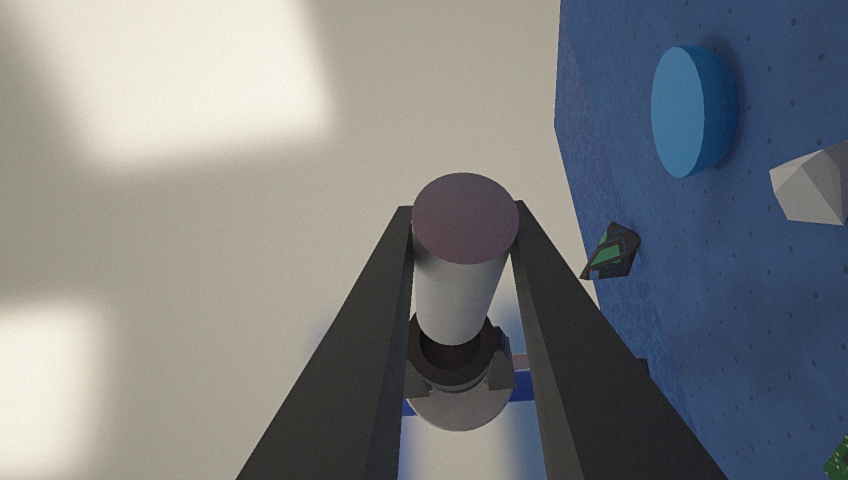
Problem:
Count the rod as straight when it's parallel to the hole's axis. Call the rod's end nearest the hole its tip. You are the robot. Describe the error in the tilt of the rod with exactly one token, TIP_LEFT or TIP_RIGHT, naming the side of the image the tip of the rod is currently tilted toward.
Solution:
TIP_LEFT
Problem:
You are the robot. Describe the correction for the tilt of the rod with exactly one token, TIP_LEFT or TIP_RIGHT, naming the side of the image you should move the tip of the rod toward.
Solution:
TIP_RIGHT
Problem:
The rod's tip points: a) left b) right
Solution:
a
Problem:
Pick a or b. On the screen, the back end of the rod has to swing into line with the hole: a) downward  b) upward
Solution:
a
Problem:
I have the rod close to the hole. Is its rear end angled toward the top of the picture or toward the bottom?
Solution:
Top
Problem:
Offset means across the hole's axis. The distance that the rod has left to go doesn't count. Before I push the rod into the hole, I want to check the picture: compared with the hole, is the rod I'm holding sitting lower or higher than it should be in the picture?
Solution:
higher
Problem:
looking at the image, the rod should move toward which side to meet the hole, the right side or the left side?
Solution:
the left side
